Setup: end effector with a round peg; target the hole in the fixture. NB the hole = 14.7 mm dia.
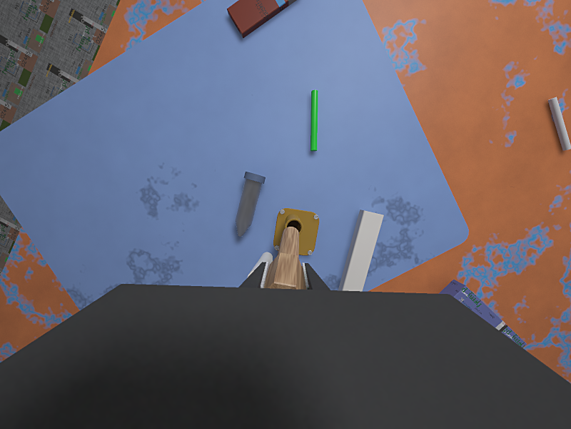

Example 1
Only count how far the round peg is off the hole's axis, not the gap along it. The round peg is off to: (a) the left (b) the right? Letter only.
a
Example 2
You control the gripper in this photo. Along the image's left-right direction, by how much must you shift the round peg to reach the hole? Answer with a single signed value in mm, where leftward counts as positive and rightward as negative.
-4 mm
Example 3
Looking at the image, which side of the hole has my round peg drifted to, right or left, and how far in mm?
Left, 4 mm
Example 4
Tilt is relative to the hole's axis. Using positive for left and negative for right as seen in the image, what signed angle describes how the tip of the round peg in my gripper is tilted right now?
-4°
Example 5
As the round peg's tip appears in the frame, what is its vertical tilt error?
Tip tilted up
